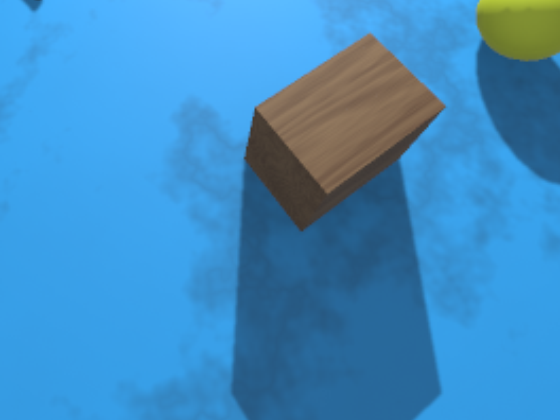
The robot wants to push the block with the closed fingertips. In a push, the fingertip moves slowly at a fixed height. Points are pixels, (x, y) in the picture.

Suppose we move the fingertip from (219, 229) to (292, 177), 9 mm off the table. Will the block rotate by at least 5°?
No.
